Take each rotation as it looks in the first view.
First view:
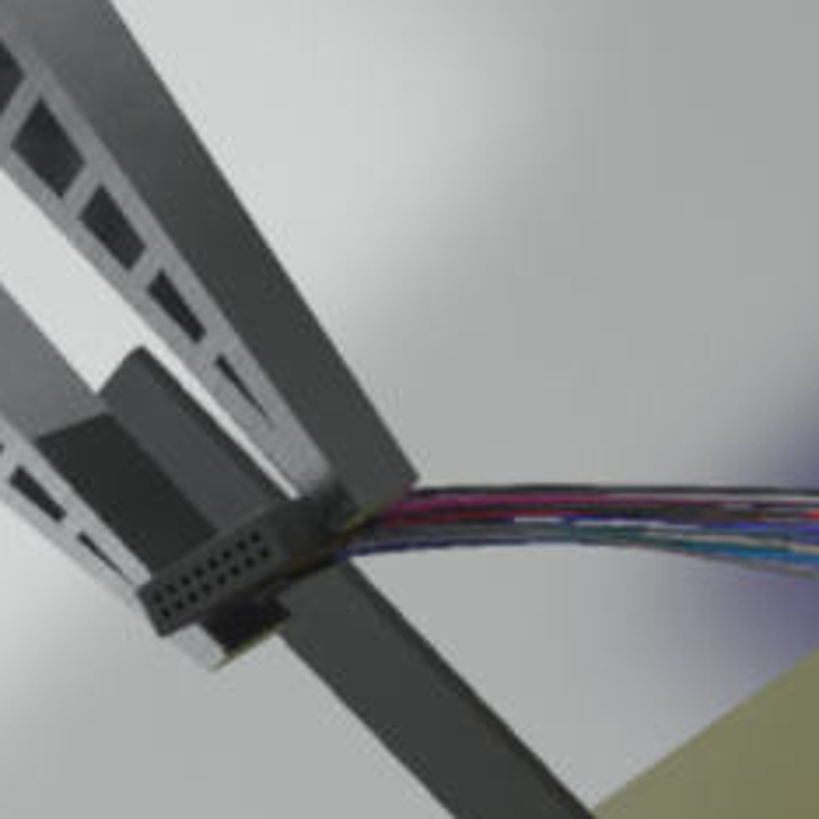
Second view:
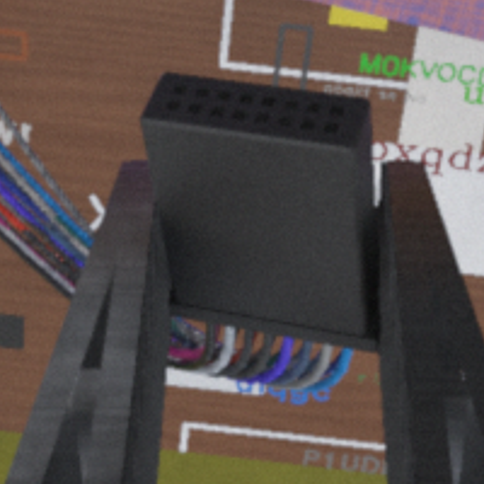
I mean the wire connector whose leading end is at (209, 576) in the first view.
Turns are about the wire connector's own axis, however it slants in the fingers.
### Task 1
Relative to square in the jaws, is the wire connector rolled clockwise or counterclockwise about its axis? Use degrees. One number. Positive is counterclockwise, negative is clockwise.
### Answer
-15

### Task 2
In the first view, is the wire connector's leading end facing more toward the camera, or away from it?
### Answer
toward
